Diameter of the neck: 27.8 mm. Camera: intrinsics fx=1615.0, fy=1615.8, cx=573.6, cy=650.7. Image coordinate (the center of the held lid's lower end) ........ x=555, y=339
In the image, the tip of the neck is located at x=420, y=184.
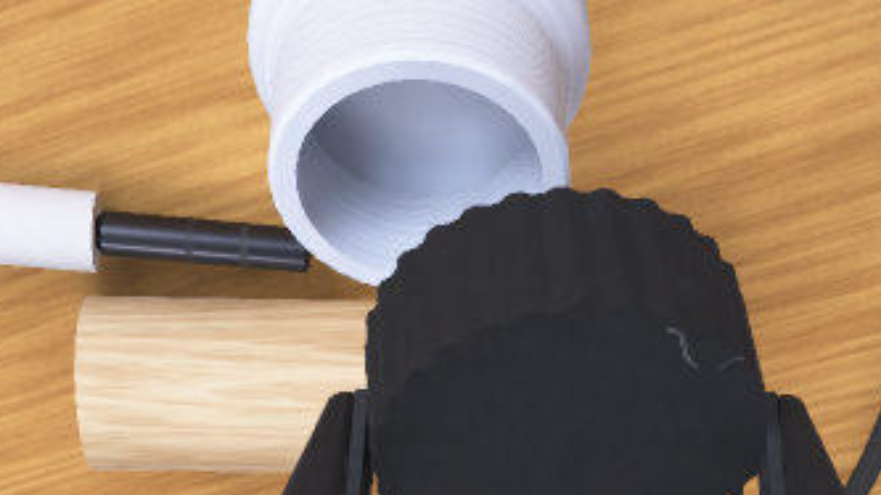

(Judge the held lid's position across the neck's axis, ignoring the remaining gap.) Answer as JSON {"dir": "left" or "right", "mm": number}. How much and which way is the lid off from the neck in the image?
{"dir": "right", "mm": 11.8}
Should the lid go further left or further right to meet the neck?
left
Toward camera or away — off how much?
3.0 mm away from the camera.
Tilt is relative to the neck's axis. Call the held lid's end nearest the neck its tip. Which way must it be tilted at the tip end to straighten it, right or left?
right
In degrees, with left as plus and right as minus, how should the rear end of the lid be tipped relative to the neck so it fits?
+3°
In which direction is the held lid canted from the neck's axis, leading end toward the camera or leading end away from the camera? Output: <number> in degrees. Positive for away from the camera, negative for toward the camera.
0
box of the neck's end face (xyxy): [274, 60, 563, 292]
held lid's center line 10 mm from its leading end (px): x=567, y=423
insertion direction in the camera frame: [-0.05, -0.83, 0.56]
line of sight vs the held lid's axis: 45°
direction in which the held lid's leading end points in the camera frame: [-0.11, -0.82, 0.56]
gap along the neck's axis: 17.1 mm
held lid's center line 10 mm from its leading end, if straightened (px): x=560, y=423
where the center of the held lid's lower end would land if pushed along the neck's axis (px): x=547, y=208
